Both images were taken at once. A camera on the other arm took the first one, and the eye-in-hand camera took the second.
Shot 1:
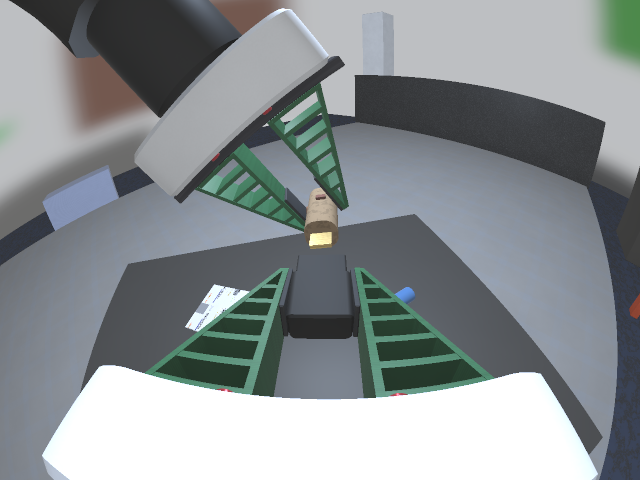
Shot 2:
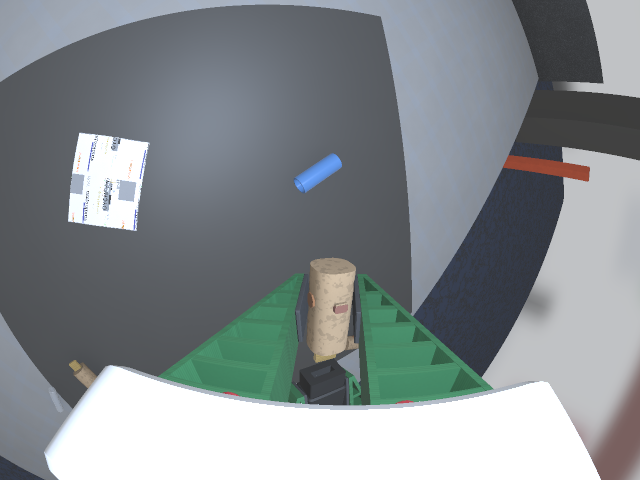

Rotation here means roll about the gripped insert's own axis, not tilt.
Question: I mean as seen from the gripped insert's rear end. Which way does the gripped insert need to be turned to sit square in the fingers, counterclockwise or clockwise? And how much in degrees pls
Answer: 29 degrees clockwise
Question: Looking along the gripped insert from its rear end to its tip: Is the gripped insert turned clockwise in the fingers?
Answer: no
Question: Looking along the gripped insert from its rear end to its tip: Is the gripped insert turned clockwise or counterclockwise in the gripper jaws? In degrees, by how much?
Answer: 29 degrees counterclockwise
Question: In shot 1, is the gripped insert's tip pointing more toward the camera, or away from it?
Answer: toward
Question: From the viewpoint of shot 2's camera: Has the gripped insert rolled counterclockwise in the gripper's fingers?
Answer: yes
